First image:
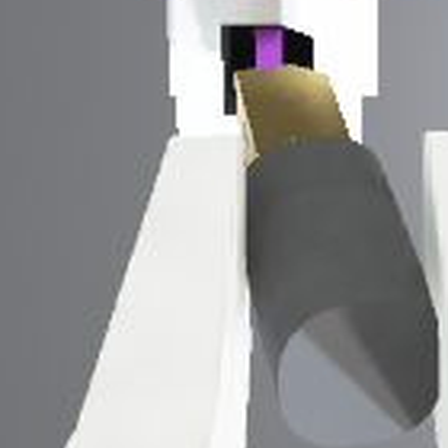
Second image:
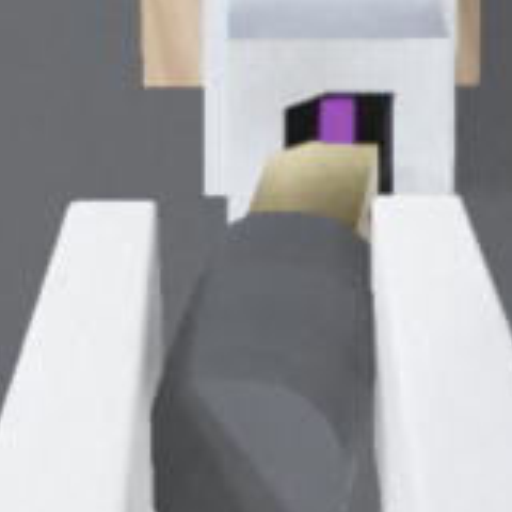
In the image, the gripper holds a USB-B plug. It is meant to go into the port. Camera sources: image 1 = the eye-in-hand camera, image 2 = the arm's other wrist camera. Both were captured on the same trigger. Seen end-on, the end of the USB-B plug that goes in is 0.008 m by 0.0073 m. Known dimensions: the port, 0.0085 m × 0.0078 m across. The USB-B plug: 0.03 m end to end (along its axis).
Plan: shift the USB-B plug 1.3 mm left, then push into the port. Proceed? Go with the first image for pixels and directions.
No. Swing the USB-B plug's back end 10.4° left, pivoting on its tip. Then make that move, and slide it straight in.
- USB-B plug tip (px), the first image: (282, 109)
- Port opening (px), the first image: (268, 69)
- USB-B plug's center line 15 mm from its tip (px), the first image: (317, 224)
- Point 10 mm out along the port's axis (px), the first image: (264, 135)
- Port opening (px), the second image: (338, 148)
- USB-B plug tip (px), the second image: (323, 198)
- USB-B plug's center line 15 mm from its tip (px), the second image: (288, 317)
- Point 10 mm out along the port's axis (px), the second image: (346, 217)
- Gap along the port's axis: 6.8 mm
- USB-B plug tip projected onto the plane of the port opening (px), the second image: (319, 152)
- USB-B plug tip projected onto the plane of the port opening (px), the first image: (284, 66)
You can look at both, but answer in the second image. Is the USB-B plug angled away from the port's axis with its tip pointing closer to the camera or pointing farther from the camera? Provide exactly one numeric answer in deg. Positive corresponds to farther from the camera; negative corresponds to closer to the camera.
1.6
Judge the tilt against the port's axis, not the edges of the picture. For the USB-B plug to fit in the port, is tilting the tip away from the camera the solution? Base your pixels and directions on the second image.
No
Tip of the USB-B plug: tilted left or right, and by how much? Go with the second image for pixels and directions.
Right by 10.2°
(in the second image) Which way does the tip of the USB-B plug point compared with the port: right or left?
Right
